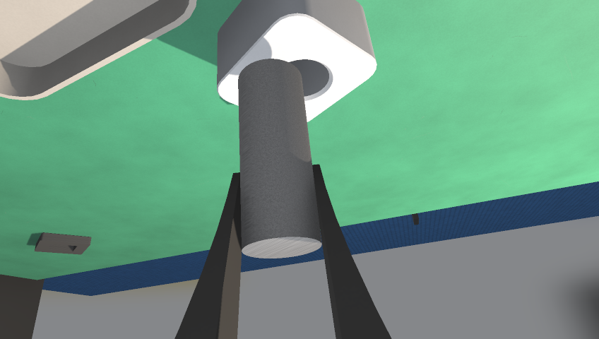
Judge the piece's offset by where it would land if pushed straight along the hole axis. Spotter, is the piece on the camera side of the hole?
Yes

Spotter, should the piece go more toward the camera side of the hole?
No

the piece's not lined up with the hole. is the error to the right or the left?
to the left

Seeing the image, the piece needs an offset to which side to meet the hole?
The right

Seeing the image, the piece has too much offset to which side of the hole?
The left
